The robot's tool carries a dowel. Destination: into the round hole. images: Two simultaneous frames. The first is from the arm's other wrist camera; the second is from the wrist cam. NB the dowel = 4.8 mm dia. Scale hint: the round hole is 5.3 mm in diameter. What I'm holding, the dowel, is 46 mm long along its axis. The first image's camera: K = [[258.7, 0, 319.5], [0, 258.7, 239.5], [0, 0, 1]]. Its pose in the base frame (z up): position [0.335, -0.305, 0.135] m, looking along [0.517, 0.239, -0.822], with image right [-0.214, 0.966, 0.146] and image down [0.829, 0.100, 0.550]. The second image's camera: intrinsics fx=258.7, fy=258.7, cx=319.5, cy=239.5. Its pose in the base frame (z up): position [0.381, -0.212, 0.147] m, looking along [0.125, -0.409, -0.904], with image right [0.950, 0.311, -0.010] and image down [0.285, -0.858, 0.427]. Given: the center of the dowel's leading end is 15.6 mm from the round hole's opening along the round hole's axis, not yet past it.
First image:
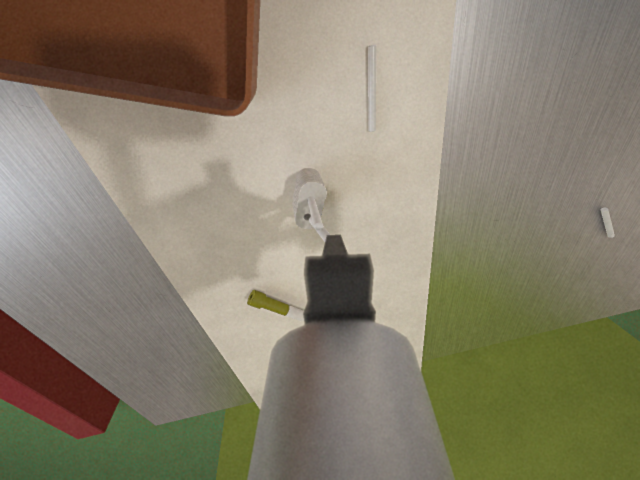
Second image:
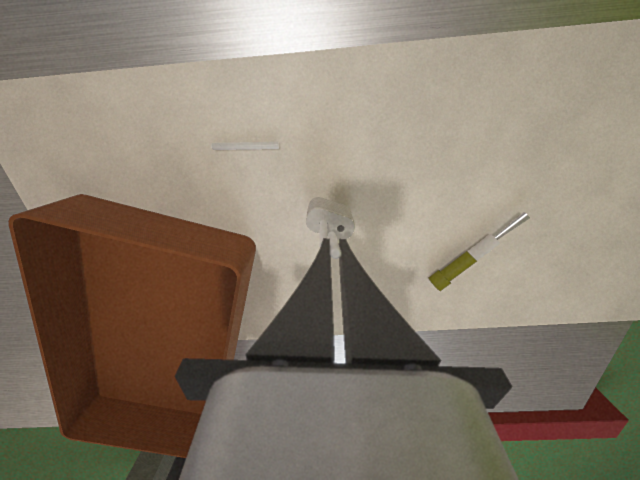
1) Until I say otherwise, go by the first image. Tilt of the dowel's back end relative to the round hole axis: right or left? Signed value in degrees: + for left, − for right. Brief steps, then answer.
Leading end at x=312, y=219
20 mm back along its center line: x=325, y=235
If it were straight, that would be at x=316, y=236
The difference has a component of 8.5 px right
At about 1.83 px/mm, that's 8.5 / 1.83 = 4.6 mm
Its back end leans asin(4.6 / 20) = 13° that way, so its leading end points left
Answer: -13

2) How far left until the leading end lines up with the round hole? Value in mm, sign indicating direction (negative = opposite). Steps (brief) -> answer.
Leading end at x=312, y=219, round hole at x=307, y=217
Gap along the axis ≈ 15.6 mm
Pushed straight in, it lands at x=309, y=207
Its miss has a component of 4.0 px right
Scale that way ≈ 1.51 px/mm
Offset = 4.0 / 1.51 = 2.6 mm
Answer: 2.6

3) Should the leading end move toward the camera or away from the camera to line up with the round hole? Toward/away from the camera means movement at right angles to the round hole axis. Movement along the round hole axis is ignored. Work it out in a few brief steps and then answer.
The first image: leading end at x=312, y=219, round hole at x=307, y=217
The second image: leading end at x=331, y=235, round hole at x=340, y=228
Let g be the gap along the axis, d the offset away from the first image's camera, and s the offset to the right in the first image
s ≈ 2.7 mm
In the first image it looks 1.9 mm out along the axis: 0.49 g + 0.87 d - 0.01 s = 1.9
In the second image it looks -6.2 mm across the axis (right is positive): 1.0 d + 0.1 s = -6.2
Solving: g = 15.4 mm, d = -6.5 mm
Answer: away
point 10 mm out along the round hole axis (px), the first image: x=309, y=224
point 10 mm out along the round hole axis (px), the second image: x=341, y=234
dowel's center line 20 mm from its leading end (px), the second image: x=333, y=241
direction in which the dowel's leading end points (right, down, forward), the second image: [0.00, -0.21, 0.98]
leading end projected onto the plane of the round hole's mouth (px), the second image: x=331, y=225
